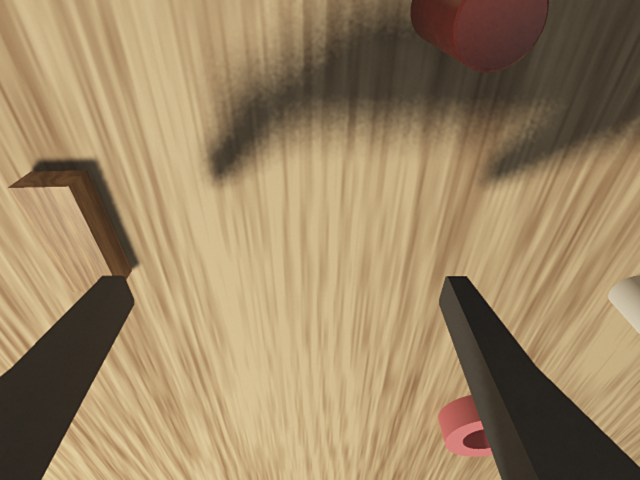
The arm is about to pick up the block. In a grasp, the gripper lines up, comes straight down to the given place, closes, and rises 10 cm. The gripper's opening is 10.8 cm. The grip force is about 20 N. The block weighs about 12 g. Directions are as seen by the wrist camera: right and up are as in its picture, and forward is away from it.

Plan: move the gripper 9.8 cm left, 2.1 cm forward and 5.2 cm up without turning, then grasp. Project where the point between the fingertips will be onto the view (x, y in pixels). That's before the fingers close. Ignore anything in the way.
(49, 154)

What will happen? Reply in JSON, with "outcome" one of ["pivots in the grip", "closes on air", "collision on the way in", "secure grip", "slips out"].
{"outcome": "closes on air"}
